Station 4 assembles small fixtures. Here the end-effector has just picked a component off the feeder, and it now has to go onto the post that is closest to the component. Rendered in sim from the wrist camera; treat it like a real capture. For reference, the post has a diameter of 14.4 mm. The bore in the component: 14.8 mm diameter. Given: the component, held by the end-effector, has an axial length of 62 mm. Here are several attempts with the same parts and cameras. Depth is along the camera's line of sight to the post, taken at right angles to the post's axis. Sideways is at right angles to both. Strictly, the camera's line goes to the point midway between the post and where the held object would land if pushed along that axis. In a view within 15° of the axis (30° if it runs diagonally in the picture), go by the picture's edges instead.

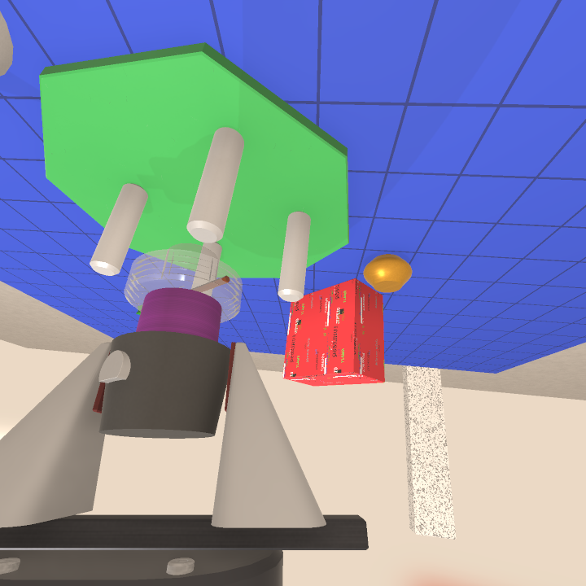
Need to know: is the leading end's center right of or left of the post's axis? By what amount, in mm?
1.6 mm left
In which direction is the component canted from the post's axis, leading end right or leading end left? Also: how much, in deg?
4° left
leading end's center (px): (193, 258)
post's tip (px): (203, 235)
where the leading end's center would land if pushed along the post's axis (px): (199, 234)
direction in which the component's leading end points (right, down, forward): [0.00, -0.87, 0.49]

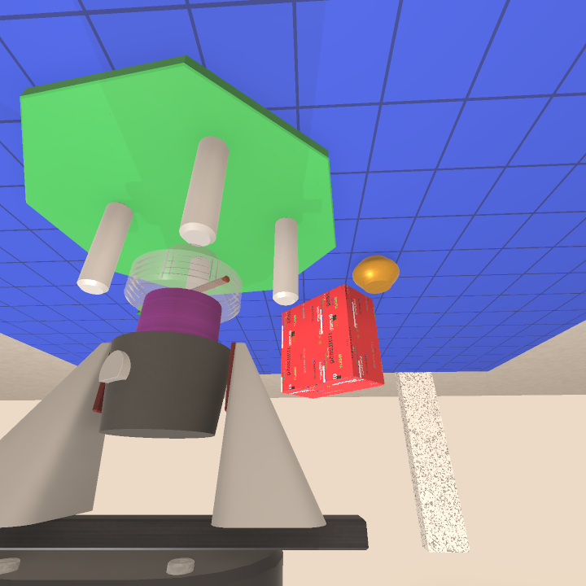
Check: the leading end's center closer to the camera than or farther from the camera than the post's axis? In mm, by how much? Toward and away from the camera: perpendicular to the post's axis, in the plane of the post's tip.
0.0 mm
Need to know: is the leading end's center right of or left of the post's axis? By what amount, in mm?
0.0 mm
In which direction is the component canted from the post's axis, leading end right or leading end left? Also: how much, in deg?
0°
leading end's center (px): (193, 258)
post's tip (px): (197, 238)
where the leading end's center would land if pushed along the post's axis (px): (197, 238)
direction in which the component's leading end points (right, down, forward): [0.00, -0.87, 0.49]

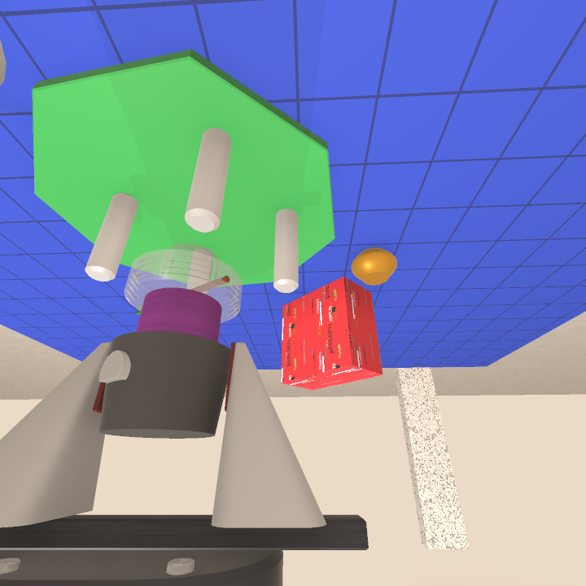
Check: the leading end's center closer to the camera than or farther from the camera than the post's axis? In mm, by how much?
1.6 mm closer
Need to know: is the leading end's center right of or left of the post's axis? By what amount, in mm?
0.7 mm left
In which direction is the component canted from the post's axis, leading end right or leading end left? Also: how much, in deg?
0°
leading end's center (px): (193, 258)
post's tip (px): (201, 224)
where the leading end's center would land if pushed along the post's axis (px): (200, 221)
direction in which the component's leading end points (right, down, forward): [0.00, -0.87, 0.49]

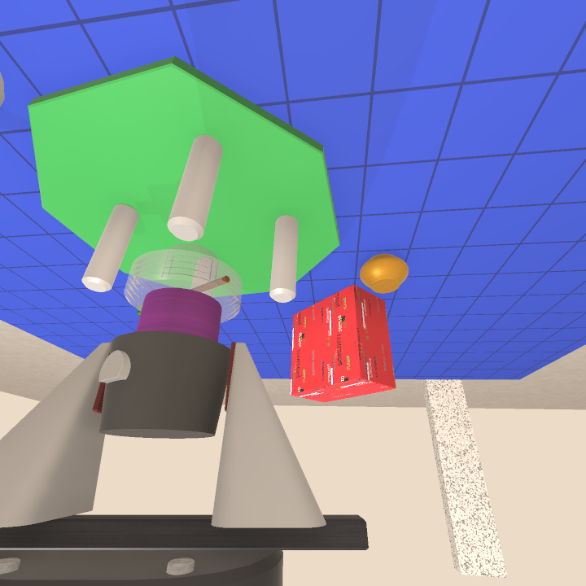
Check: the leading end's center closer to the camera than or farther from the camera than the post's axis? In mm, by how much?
2.6 mm closer
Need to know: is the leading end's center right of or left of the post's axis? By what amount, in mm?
5.5 mm right
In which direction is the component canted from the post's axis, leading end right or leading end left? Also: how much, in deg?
2° left
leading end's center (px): (193, 258)
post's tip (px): (184, 232)
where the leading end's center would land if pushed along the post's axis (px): (199, 233)
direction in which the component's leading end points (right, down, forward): [0.00, -0.87, 0.49]

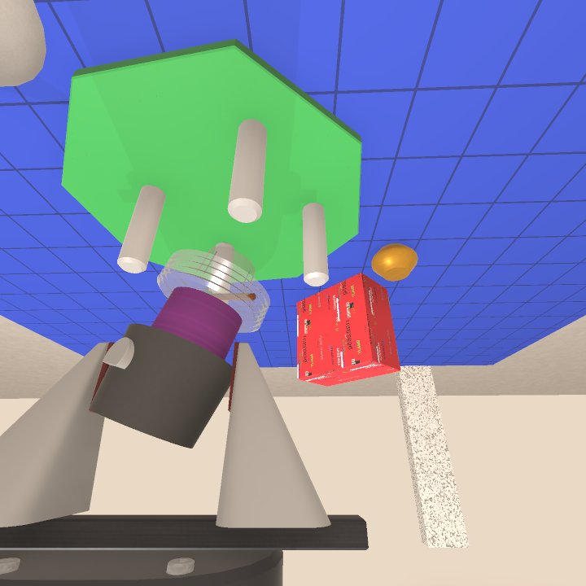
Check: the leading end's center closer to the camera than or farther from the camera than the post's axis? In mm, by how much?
1.2 mm farther
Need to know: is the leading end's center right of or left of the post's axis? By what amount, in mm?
2.7 mm left
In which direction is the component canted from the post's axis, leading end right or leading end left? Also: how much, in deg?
19° right
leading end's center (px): (232, 262)
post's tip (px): (244, 214)
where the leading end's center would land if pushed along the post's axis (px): (237, 215)
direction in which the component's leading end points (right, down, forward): [0.33, -0.82, 0.46]

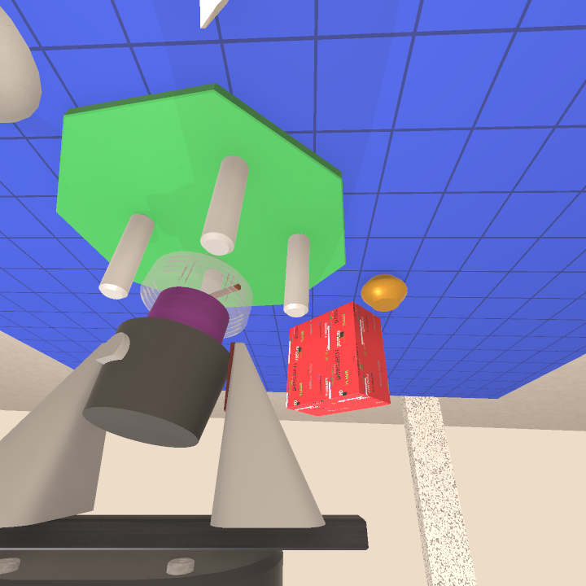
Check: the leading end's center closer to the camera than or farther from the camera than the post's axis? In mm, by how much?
0.0 mm
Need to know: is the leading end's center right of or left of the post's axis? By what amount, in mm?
0.0 mm
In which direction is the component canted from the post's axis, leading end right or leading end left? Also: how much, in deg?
8° right
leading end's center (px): (211, 271)
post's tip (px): (216, 247)
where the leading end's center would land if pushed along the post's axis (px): (216, 247)
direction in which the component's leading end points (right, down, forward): [0.13, -0.75, 0.65]

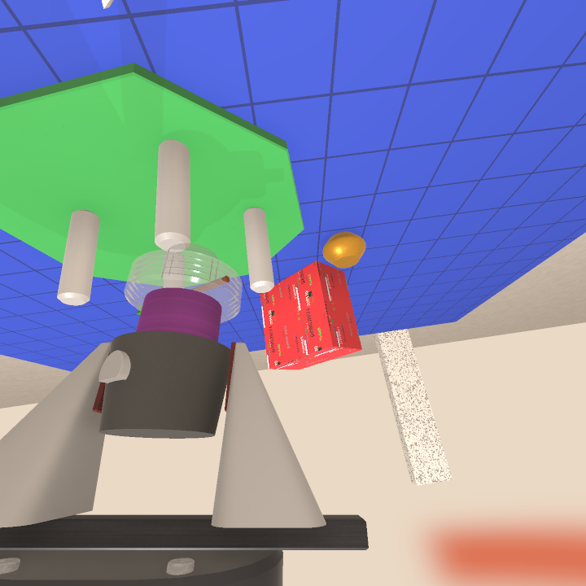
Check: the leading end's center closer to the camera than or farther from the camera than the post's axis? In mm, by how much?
11.2 mm closer
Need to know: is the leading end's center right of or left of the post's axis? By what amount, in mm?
7.9 mm right
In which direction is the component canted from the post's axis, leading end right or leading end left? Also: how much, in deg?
9° right
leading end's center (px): (193, 258)
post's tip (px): (172, 246)
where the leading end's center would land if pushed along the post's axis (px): (193, 231)
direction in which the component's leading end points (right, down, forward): [0.00, -0.87, 0.49]
